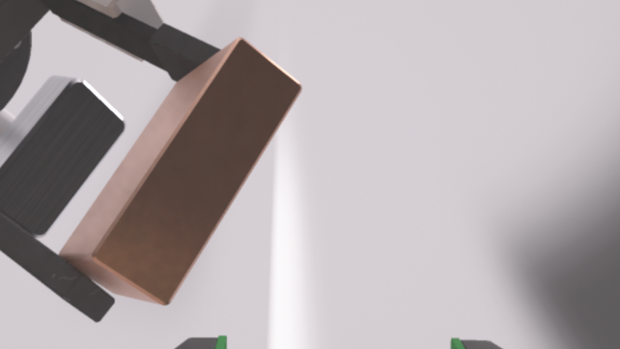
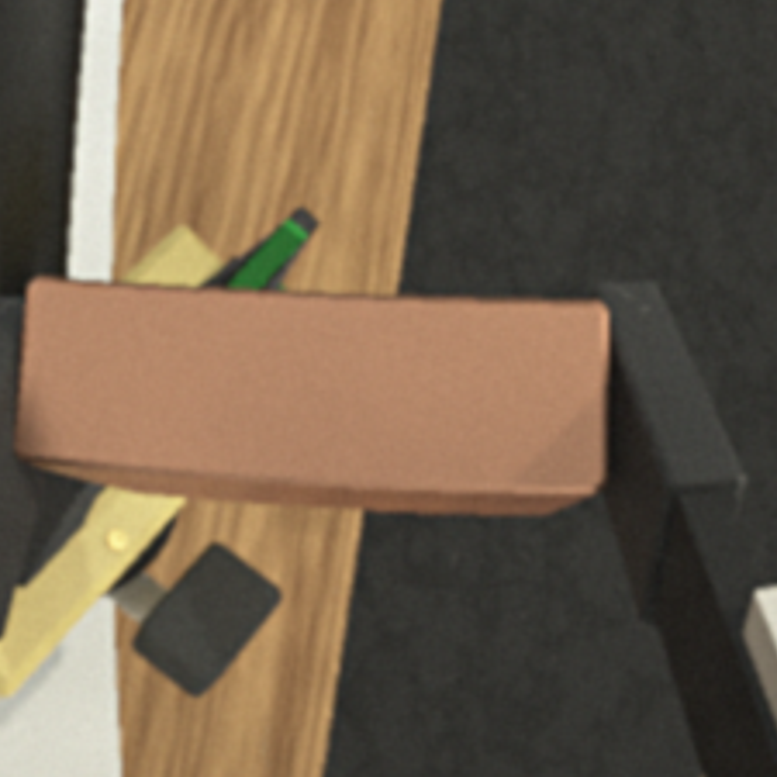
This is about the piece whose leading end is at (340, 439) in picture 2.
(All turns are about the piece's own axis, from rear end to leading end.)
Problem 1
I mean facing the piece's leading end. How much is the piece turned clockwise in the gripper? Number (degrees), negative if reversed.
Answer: -4.9

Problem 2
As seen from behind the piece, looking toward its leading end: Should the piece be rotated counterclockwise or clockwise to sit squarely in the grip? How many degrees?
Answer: Counterclockwise, 4.9°
